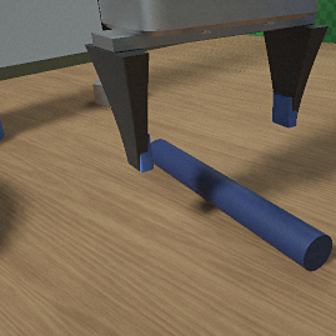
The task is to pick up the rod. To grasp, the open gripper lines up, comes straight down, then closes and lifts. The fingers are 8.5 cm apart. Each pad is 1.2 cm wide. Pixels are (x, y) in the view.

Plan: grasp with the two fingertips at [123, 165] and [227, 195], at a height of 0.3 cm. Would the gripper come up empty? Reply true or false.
true
